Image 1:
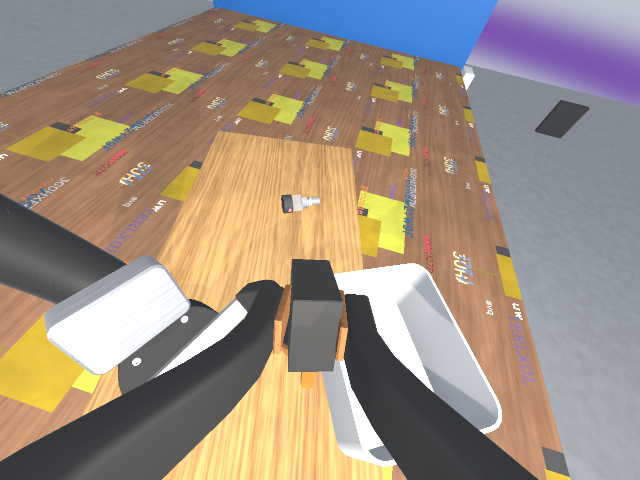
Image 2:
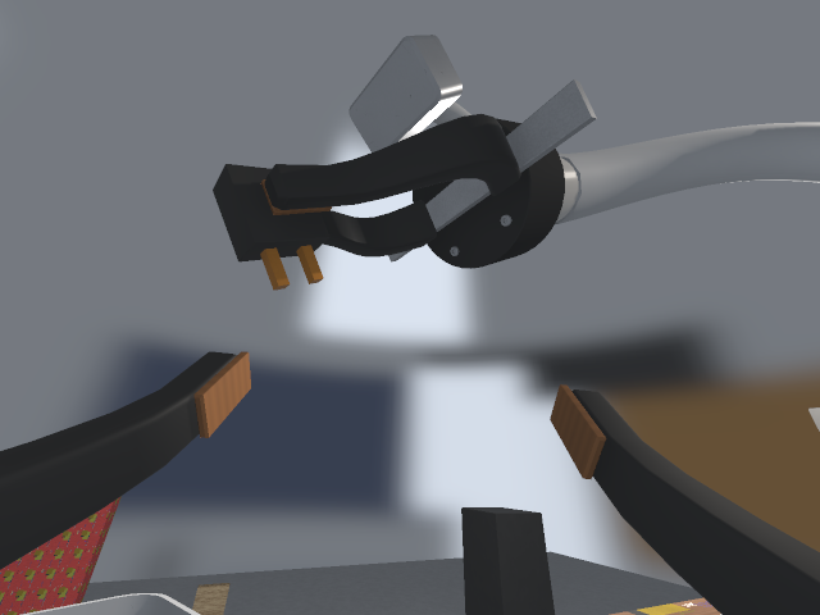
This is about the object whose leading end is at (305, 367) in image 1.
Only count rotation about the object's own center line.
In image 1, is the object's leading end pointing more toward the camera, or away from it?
Away
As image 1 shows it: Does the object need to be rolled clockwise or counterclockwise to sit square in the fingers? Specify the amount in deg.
8.5° clockwise
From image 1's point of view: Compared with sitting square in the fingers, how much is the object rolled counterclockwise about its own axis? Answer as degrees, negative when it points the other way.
8.5
